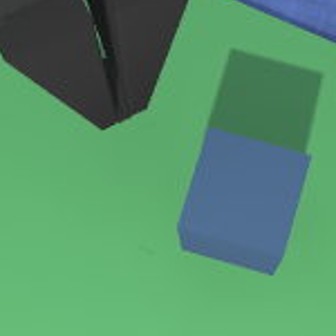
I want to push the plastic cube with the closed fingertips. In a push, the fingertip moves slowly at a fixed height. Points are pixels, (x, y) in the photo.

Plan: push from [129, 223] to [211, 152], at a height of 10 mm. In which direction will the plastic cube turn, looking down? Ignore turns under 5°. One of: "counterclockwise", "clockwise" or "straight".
clockwise
